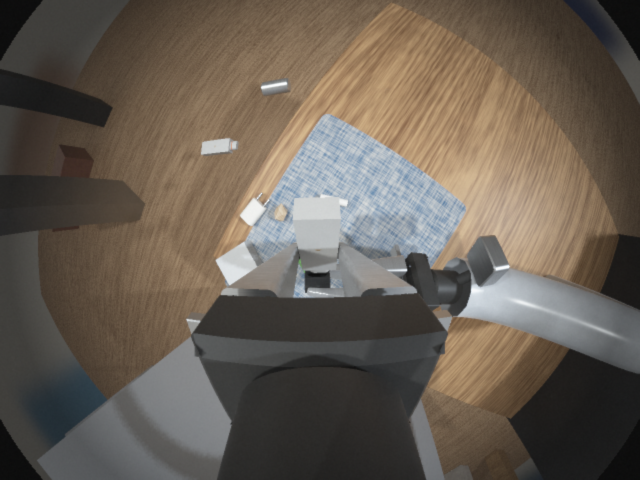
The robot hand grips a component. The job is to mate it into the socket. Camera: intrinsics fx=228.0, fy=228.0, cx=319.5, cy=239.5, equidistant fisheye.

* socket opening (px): (317, 271)
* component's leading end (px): (319, 268)
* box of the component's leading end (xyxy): [309, 263, 329, 272]
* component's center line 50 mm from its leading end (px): (318, 237)
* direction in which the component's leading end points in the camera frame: [0.02, 0.54, 0.84]
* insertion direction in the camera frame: [0.00, 0.60, 0.80]
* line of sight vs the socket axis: 29°
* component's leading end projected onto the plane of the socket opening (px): (319, 270)
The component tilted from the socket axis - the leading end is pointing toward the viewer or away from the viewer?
away
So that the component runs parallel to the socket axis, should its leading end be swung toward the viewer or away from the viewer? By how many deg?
toward, 4°
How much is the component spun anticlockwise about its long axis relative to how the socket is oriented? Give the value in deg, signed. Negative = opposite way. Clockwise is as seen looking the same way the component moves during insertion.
0
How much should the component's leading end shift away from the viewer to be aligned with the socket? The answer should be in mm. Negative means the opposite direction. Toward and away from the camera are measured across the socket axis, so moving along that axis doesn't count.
-1.0
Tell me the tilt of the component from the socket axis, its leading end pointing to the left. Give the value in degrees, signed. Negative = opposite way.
-1
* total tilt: 5°
